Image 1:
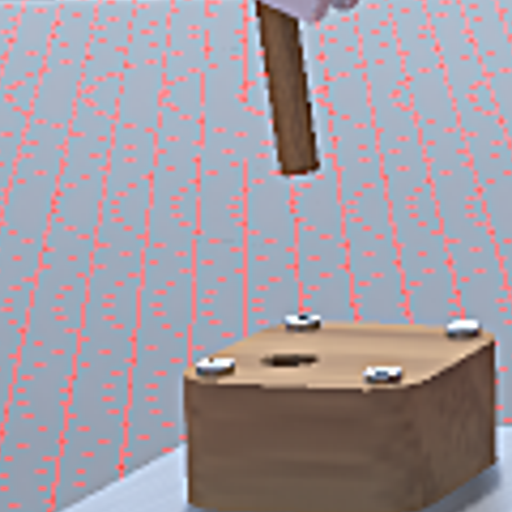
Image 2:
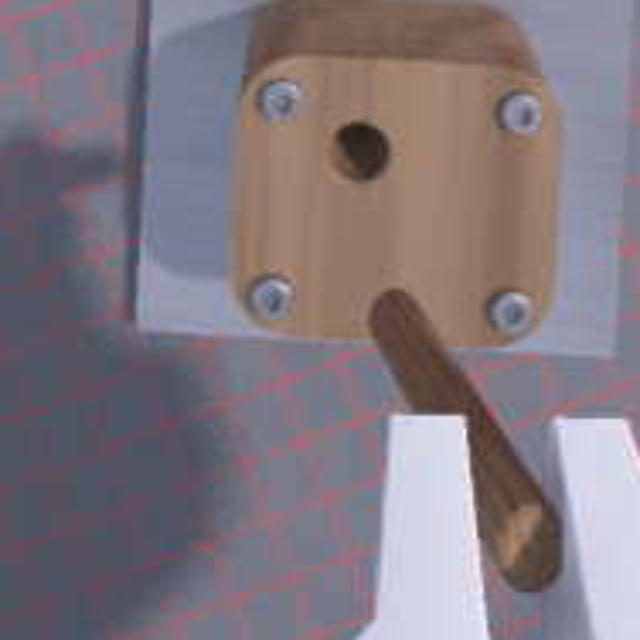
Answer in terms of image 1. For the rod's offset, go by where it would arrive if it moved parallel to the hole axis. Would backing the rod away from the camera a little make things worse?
Yes
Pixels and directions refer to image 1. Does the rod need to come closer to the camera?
Yes.
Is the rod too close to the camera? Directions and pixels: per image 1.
No.
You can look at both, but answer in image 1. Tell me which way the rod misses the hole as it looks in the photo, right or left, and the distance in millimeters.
Right, 2.3 millimeters
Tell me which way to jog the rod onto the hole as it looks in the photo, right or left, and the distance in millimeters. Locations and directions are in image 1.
Left, 2.3 millimeters
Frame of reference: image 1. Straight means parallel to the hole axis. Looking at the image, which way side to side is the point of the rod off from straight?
Right
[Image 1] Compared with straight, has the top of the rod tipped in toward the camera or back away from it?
It has tipped 15 degrees back away from the camera.
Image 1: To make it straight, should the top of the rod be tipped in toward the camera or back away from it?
It should be tipped 15 degrees in toward the camera.
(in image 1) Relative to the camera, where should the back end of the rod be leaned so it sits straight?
Toward the camera
